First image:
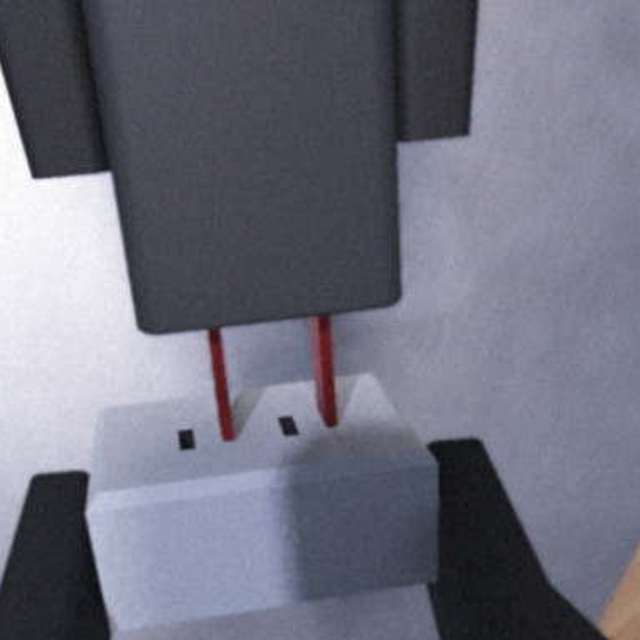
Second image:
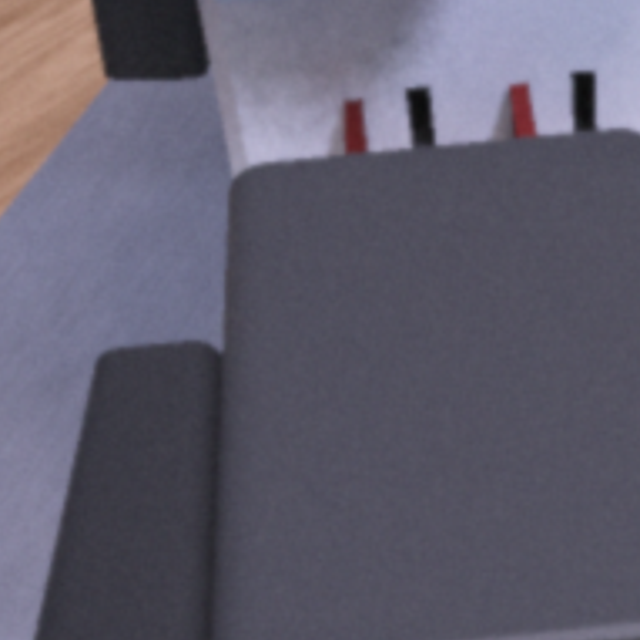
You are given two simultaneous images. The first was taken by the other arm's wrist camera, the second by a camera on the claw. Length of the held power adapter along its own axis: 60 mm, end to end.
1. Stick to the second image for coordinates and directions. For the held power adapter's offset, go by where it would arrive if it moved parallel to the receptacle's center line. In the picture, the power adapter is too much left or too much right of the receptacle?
Too much left

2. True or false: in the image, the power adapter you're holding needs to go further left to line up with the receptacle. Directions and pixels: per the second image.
False

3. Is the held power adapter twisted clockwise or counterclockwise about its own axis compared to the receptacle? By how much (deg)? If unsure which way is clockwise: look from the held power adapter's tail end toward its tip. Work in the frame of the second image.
0.0°

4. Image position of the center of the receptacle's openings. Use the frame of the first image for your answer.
(237, 432)

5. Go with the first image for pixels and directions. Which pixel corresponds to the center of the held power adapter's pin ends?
(277, 426)

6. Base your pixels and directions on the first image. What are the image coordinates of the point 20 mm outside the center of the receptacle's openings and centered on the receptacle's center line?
(217, 270)

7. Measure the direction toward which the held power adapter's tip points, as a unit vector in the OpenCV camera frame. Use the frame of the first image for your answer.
[0.08, 0.88, 0.46]

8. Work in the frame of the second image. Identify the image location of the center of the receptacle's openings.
(503, 115)

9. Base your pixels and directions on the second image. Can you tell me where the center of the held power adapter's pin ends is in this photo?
(439, 123)

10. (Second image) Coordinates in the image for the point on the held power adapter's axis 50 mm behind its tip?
(489, 612)

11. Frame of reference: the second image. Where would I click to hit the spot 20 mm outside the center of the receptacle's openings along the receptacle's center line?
(526, 277)

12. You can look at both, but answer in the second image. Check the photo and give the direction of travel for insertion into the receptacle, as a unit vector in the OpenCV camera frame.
[-0.10, -0.68, 0.73]

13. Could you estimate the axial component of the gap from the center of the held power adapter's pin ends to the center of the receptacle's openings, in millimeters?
0.2 mm

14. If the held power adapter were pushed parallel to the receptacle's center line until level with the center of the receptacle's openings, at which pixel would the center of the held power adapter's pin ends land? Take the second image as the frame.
(439, 122)

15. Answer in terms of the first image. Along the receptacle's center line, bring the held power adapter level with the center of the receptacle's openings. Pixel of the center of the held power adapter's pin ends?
(277, 427)

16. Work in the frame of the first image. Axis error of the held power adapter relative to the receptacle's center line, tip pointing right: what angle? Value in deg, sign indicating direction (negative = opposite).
0.0
